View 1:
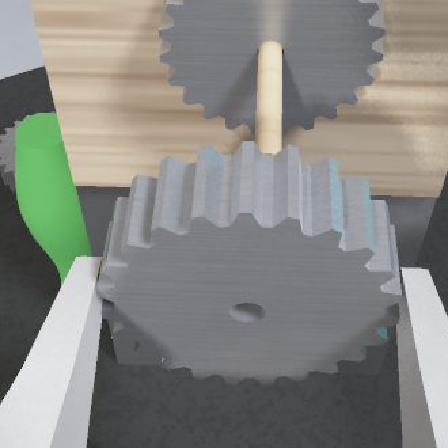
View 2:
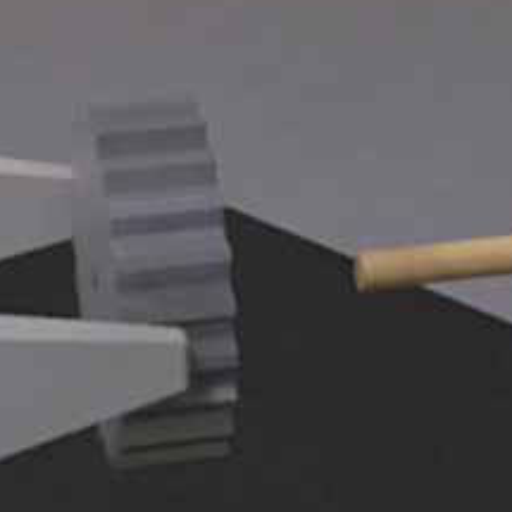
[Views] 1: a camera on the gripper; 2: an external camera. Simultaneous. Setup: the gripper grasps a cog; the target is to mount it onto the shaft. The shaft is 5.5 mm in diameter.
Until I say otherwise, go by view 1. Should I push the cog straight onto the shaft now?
No. Move the cog 3 mm to the right and 1 mm further from the camera. Then guide it straight on.
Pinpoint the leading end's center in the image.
(250, 245)
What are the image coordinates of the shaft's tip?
(268, 163)
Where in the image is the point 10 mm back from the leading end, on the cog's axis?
(248, 289)
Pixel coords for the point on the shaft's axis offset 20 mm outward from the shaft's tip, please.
(266, 240)
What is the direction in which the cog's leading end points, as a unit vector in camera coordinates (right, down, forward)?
[0.06, -0.80, 0.60]
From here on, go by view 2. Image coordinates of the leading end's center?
(201, 274)
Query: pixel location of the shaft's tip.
(359, 272)
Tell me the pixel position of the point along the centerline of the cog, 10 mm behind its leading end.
(130, 282)
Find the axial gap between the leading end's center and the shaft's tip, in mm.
22 mm
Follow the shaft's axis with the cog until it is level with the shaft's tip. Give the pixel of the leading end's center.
(354, 257)
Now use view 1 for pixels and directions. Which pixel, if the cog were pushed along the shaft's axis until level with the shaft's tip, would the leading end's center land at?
(253, 159)
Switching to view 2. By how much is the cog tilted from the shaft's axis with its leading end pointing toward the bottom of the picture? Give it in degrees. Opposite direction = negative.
0
